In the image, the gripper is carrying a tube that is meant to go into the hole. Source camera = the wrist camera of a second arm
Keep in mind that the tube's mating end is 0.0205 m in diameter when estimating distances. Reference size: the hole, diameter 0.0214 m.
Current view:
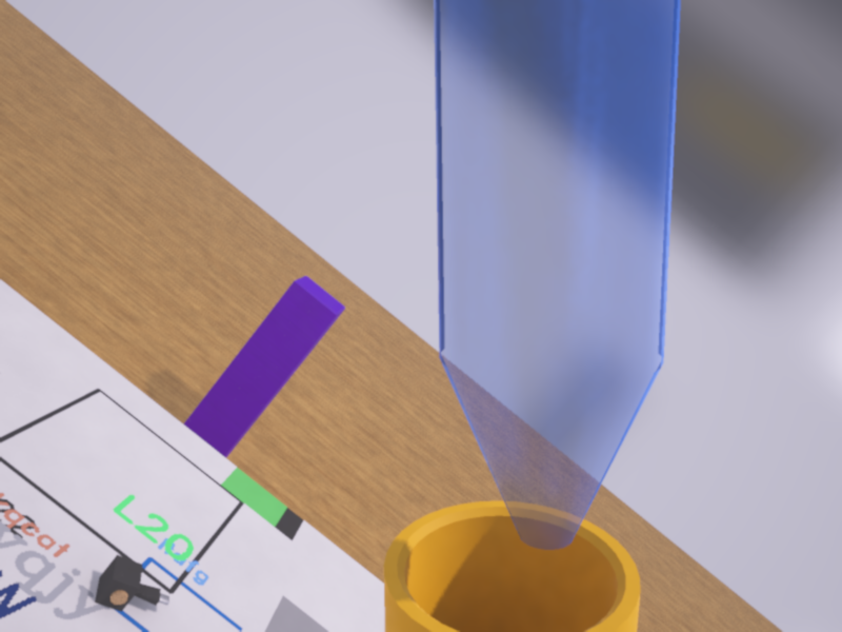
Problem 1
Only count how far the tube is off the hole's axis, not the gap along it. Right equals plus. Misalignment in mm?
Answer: 3.5 mm
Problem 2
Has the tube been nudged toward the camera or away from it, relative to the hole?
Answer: Toward it
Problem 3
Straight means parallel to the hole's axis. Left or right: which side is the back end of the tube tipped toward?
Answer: Left
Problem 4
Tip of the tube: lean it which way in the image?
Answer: Left
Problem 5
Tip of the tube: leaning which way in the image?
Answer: Right
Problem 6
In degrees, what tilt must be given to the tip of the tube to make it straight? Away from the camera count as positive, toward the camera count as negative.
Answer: +4°
